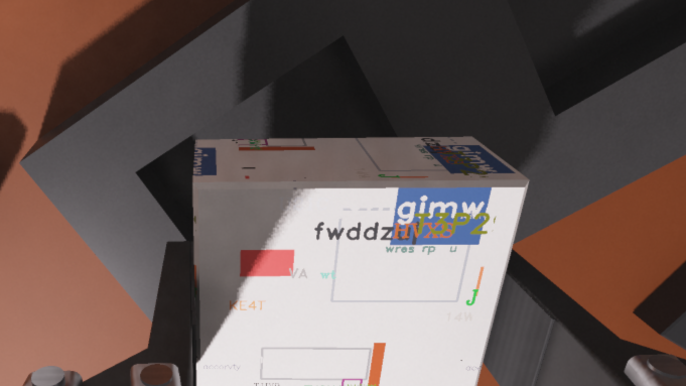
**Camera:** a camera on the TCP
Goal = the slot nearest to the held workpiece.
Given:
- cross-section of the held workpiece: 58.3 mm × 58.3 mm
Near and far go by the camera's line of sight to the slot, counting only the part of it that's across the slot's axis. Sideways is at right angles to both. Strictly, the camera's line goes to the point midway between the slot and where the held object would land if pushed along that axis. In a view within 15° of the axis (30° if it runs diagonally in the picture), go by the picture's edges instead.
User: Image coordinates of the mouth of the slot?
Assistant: (294, 201)
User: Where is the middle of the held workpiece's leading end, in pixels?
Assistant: (320, 256)
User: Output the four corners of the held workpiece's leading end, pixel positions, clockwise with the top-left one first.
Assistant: (200, 142), (464, 139), (422, 352), (202, 352)
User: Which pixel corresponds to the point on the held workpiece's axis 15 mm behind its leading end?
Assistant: (332, 290)
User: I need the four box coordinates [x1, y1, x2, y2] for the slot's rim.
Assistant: [135, 35, 447, 333]
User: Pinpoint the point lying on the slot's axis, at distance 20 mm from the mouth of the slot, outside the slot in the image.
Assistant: (308, 233)
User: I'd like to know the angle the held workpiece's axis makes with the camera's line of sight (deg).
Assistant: 30°
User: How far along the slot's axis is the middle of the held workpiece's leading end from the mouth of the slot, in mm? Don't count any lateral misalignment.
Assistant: 22 mm
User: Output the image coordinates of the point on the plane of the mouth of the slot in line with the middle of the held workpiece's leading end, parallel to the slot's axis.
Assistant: (304, 219)
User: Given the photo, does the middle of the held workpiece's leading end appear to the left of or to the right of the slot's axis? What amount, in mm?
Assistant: Right, 1 mm
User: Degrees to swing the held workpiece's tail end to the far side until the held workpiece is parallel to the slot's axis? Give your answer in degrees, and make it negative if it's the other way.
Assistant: 0
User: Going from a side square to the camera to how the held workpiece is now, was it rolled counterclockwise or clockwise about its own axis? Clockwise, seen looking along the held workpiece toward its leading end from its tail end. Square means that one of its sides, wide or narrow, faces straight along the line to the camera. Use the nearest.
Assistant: Clockwise
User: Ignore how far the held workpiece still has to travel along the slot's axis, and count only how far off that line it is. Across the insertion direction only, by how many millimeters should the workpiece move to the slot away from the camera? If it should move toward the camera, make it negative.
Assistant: -6 mm
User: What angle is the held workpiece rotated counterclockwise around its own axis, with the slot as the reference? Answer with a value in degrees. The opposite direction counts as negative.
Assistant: -33
